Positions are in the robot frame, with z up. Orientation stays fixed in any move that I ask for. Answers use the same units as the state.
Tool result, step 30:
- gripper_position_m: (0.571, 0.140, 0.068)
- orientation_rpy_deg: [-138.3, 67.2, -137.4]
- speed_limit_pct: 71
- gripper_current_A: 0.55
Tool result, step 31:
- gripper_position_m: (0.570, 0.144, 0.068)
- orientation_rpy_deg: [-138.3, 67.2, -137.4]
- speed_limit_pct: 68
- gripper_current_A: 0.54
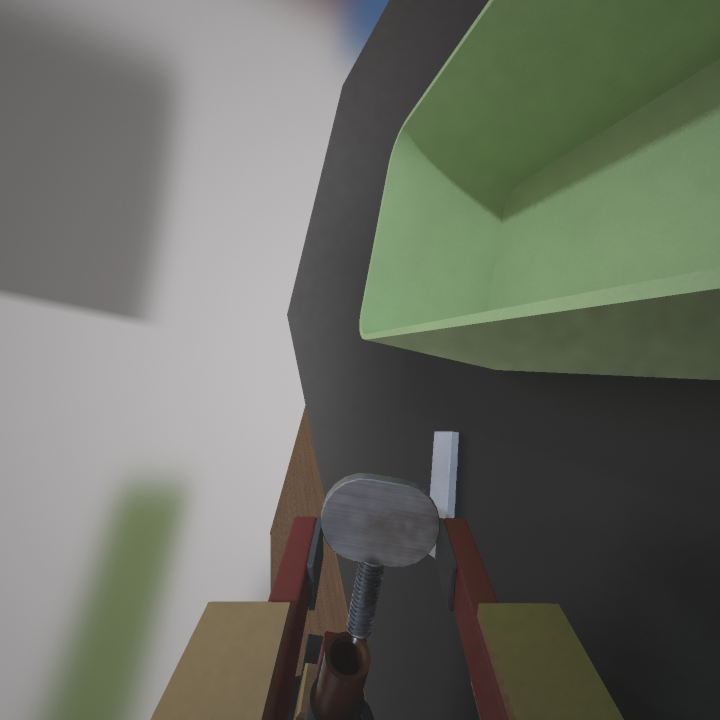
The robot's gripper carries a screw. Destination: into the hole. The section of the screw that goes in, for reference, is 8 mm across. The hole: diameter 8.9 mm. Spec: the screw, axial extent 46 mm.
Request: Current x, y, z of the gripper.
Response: (0.570, 0.144, 0.068)
